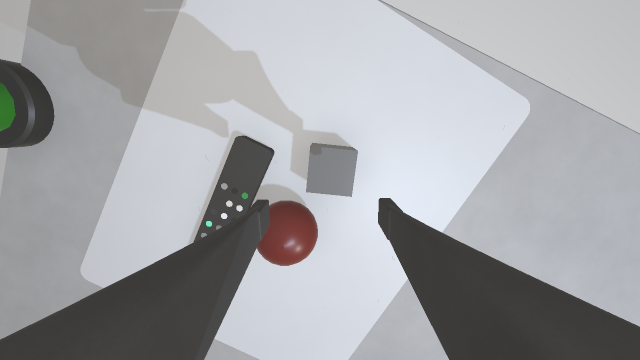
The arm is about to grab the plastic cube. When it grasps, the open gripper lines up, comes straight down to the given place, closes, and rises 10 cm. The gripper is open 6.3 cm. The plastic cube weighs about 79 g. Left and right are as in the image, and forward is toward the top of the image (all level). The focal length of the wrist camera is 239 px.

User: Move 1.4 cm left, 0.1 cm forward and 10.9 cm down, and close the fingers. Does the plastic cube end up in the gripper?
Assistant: No.
